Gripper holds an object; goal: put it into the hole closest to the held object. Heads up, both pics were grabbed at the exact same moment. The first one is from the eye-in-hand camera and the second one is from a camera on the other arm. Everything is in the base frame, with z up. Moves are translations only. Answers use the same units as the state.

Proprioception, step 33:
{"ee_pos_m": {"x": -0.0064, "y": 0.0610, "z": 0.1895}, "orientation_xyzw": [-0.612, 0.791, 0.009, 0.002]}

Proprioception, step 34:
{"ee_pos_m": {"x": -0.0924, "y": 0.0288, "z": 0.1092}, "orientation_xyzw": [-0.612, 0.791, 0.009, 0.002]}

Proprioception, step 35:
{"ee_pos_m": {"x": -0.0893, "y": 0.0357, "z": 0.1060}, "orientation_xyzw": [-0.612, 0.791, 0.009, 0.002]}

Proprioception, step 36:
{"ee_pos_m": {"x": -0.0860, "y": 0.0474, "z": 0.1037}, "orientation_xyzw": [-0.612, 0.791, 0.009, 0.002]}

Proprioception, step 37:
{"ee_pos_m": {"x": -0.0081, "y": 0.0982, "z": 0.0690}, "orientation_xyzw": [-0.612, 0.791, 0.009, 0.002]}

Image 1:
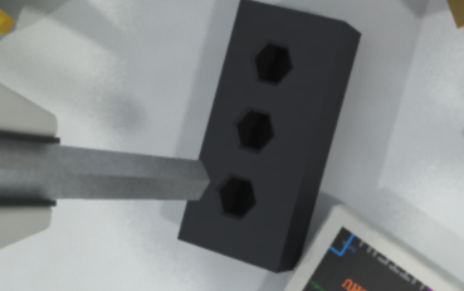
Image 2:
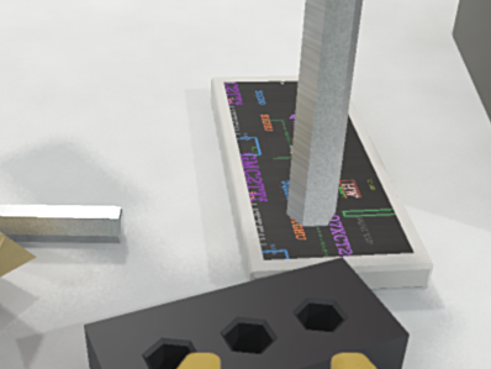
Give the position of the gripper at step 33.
{"x": -0.0064, "y": 0.0610, "z": 0.1895}
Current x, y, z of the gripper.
{"x": -0.0081, "y": 0.0982, "z": 0.0690}
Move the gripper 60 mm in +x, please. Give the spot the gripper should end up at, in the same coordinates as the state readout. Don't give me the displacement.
{"x": 0.0519, "y": 0.0982, "z": 0.0690}
